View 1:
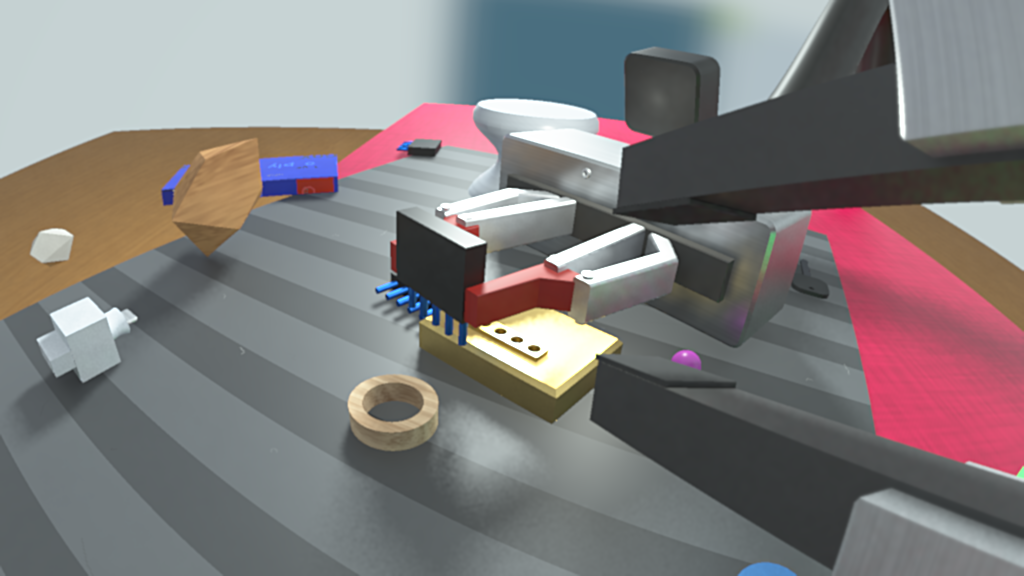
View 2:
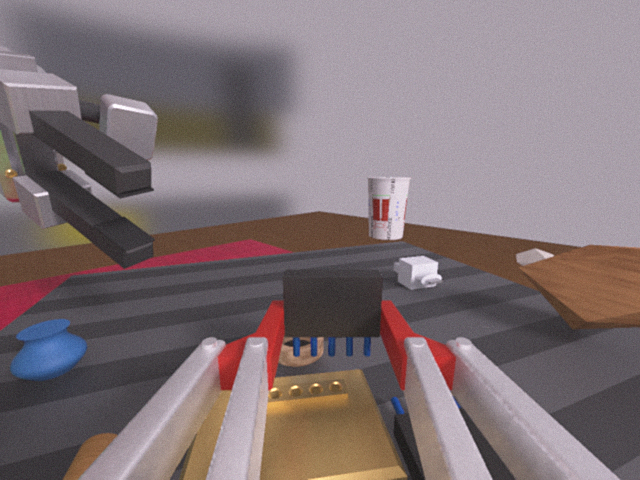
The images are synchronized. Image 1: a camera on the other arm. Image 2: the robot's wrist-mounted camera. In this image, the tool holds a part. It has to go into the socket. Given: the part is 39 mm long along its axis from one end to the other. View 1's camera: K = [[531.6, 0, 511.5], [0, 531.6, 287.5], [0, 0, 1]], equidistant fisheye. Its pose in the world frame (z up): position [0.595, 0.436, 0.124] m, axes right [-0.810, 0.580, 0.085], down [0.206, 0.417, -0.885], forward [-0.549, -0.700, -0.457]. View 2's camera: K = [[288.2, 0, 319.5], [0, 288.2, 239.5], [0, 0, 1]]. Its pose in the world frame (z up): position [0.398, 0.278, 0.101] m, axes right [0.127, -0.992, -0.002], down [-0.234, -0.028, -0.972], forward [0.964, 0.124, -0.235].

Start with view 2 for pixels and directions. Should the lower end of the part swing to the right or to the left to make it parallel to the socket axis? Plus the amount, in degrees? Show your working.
Lower end at (331, 354)
30 mm back along its center line: (332, 293)
If it were straight, that would be at (332, 293)
The difference has a component of 0.1 px to the left
At about 2.32 px/mm, that's 0.1 / 2.32 = 0.0 mm
Its upper end leans asin(0.0 / 30) = 0° that way
=> 0°
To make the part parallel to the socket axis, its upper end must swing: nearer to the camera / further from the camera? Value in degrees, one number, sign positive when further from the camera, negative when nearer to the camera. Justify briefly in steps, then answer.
If it were straight, the part would be seen about 55° from end-on
It's seen about 55° from end-on
Its upper end leans 55 - 55 = 0°
=> 0
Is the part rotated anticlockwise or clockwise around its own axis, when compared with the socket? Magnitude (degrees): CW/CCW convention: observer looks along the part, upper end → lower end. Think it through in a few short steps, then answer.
Across its lower end, its midline runs from (293, 354) to (370, 354)
Matched to the socket, that would run from (293, 358) to (368, 351)
So it's rolled about 8° clockwise
=> Clockwise, 8°
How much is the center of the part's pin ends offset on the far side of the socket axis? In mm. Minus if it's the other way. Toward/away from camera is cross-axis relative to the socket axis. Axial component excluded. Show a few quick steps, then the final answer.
View 2: lower end at (331, 354), socket at (295, 391)
View 1: lower end at (435, 324), socket at (500, 331)
Let g be the gap along the axis, d the offset away from view 2's camera, and s the offset to the right in view 2
s ≈ 15.3 mm
In view 2 it looks 13.7 mm out along the axis: 0.75 g + 0.66 d - 0.05 s = 13.7
In view 1 it looks 0.5 mm out along the axis: 0.85 g - 0.38 d + 0.37 s = 0.5
Solving: g = 2.5 mm, d = 19.1 mm
=> 19.1
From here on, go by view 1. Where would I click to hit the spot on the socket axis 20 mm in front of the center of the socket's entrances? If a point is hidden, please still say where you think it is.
(504, 284)
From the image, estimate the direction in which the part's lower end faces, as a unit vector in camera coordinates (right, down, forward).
[-0.09, 0.89, 0.46]
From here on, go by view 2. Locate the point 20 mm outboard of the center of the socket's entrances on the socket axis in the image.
(294, 346)
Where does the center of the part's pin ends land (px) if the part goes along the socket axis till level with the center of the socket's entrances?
(331, 359)
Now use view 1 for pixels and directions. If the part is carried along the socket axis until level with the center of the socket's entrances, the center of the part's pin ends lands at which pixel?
(435, 329)
